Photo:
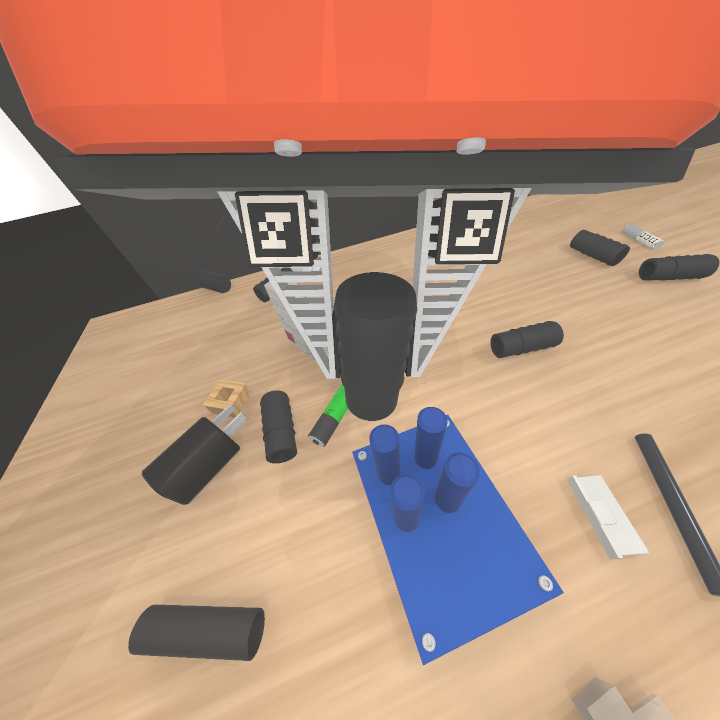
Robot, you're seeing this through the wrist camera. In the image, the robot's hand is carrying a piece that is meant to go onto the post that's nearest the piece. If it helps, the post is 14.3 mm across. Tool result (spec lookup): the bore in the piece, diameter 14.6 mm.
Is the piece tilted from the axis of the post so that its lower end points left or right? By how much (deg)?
left, 6 degrees
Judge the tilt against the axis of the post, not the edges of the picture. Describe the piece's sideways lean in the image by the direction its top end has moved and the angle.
Right, 6°
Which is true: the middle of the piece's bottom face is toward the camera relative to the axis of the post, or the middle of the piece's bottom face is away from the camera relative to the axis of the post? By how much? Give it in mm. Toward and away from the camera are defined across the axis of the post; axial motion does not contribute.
away, 2.0 mm
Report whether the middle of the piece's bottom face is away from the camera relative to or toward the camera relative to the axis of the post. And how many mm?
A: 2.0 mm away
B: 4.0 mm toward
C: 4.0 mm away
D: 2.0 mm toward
A
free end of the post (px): [383, 436]
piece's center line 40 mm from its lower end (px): [374, 318]
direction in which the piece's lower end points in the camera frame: [0.01, 0.66, 0.76]
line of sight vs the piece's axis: 33 degrees
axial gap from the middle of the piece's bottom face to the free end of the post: 31.0 mm
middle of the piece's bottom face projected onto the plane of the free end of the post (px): [377, 433]
